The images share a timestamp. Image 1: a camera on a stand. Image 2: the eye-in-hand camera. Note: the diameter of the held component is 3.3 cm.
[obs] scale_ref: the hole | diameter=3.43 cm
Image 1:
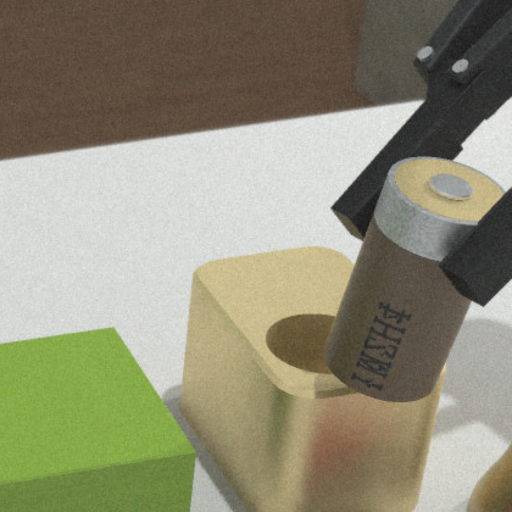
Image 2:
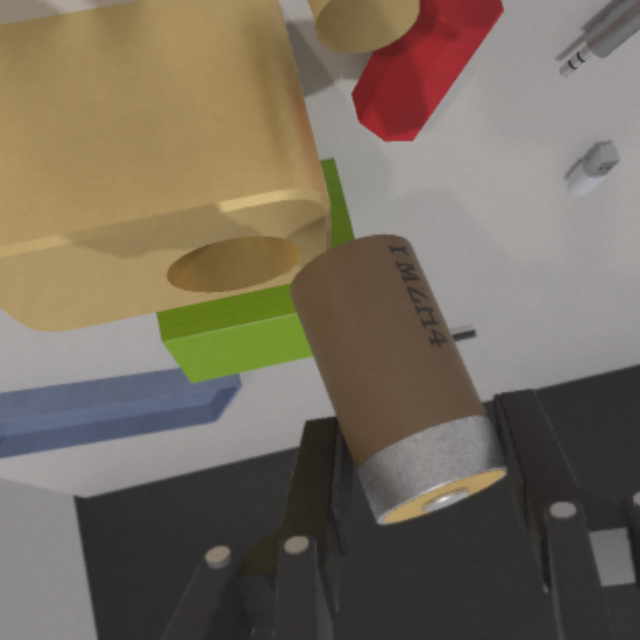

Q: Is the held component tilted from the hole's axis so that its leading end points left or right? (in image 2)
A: left

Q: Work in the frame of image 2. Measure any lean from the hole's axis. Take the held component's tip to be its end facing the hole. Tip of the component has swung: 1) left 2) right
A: 1

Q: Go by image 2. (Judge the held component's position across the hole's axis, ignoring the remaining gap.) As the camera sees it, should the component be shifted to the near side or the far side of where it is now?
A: the far side

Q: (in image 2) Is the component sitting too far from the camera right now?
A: No

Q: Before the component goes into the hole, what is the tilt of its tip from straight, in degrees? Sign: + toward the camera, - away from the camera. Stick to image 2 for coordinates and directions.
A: -6°
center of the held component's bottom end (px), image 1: (379, 366)
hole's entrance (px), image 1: (322, 343)
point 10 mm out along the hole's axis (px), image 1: (326, 315)
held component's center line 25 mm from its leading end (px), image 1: (406, 297)
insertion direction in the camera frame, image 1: [0.01, 0.82, 0.57]
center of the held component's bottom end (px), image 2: (351, 271)
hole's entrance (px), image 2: (235, 266)
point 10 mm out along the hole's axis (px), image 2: (243, 303)
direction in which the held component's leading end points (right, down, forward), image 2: [-0.36, -0.88, 0.30]
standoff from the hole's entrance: 8.9 mm
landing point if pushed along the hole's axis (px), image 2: (343, 238)
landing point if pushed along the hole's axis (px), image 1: (374, 391)

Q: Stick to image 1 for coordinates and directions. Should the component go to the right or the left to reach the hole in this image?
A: The left
